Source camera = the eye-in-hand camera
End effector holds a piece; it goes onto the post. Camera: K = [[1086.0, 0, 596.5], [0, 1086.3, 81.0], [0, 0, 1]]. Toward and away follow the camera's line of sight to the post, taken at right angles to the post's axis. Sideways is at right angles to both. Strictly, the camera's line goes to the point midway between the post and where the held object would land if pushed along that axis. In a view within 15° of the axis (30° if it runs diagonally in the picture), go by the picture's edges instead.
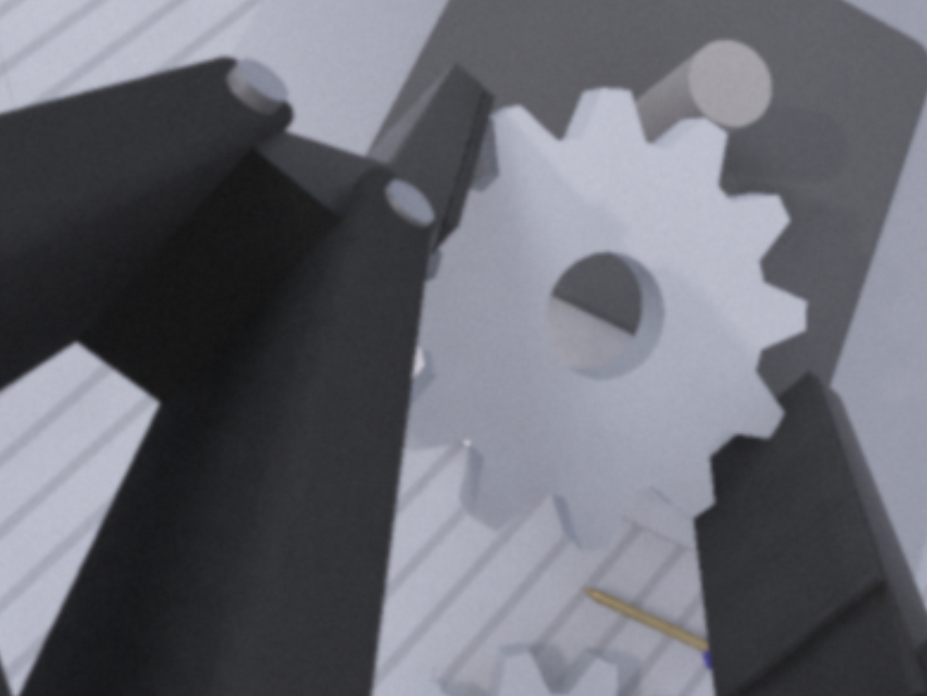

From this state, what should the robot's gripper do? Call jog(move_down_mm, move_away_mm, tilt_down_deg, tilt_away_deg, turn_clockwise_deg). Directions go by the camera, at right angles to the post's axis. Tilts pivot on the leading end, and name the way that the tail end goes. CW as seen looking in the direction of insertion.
jog(-19.1, 38.1, -11, 2, 0)

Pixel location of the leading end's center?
(586, 307)

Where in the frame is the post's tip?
(730, 82)

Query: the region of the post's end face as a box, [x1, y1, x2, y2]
[688, 40, 771, 126]

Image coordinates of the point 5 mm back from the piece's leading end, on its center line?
(599, 312)

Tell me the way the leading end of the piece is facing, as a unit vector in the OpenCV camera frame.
[-0.33, 0.07, 0.94]

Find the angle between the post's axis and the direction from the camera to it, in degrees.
27.6

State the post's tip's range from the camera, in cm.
16.7 cm

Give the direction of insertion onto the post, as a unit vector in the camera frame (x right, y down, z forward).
[-0.28, 0.26, 0.93]

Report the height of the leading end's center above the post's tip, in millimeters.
7.8

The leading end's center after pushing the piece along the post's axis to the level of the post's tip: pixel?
(571, 311)
